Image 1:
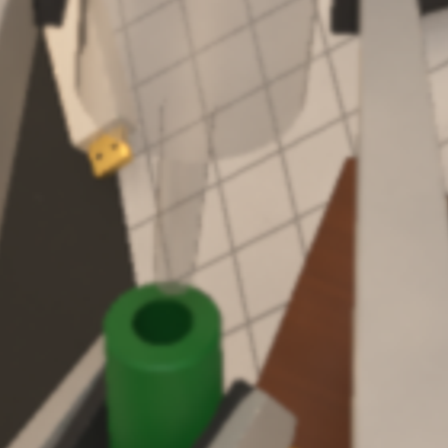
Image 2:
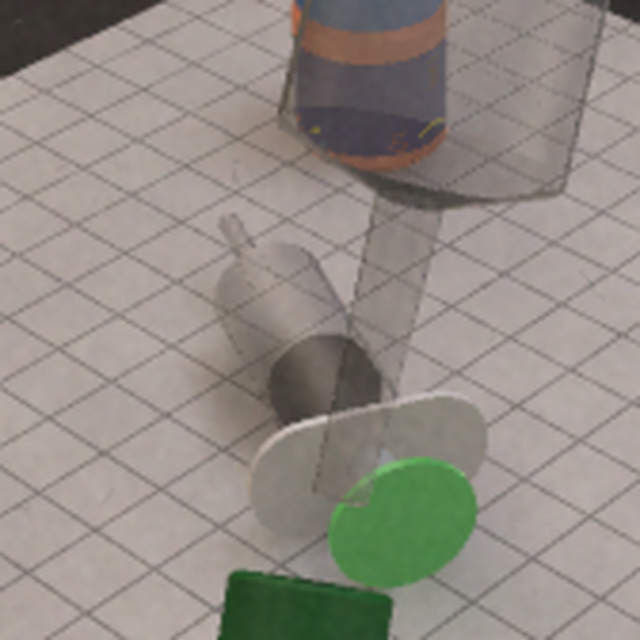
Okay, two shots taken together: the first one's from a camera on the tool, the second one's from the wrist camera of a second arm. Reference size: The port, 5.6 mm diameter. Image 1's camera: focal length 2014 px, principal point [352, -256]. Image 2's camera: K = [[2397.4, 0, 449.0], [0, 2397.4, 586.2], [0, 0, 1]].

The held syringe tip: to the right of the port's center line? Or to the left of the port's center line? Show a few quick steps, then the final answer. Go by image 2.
Tip at [339, 500], port at [312, 582]
Gap along the axis ≈ 5.4 mm
Pushed straight in, it lands at [325, 584]
Its miss has a component of 13.2 px to the right
Scale that way ≈ 15.75 px/mm
Offset = 13.2 / 15.75 = 0.8 mm
Answer: right

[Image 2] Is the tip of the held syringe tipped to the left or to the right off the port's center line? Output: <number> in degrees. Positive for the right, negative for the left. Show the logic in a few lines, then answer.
Tip at [339, 500]
30 mm back along its center line: [446, 46]
If it were straight, that would be at [416, 33]
The difference has a component of 32.3 px to the right
At about 15.69 px/mm, that's 32.3 / 15.69 = 2.1 mm
Its back end leans asin(2.1 / 30) = 4° that way, so its tip points to the left
Answer: -4

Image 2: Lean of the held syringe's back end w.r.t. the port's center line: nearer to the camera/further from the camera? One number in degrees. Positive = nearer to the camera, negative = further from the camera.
-3
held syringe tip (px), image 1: [173, 278]
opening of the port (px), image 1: [162, 322]
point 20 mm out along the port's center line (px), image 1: [155, 154]
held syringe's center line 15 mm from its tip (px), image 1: [185, 151]
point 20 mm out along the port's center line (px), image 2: [363, 270]
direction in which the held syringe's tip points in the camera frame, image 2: [-0.23, 0.97, -0.04]
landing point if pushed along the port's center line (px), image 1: [175, 322]
